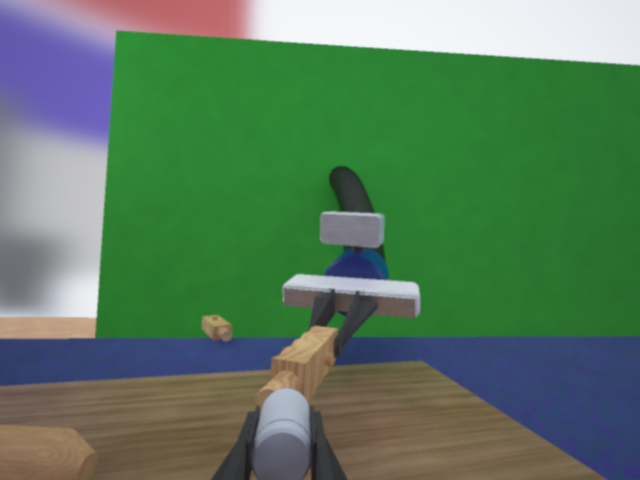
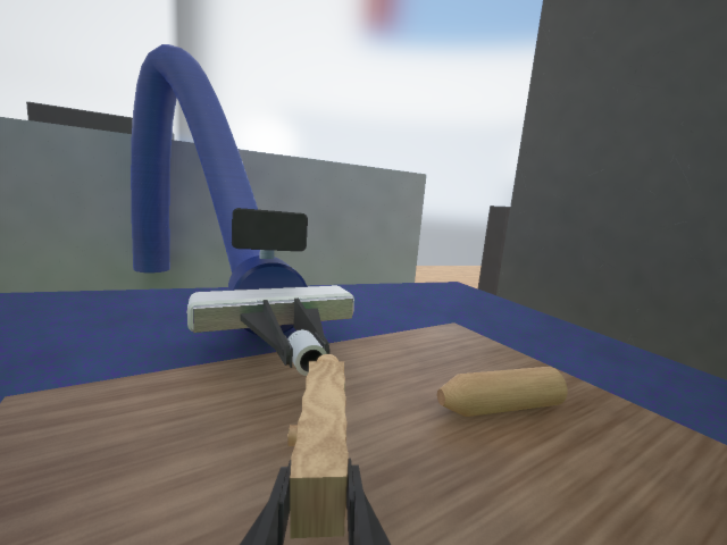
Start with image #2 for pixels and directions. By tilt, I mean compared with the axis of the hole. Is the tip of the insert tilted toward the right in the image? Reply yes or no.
yes

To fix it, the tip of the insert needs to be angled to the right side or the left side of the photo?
It needs to be angled to the left side.

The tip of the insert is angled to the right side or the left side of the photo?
It is angled to the right side.

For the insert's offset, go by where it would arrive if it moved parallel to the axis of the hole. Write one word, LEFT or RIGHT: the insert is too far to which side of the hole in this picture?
RIGHT
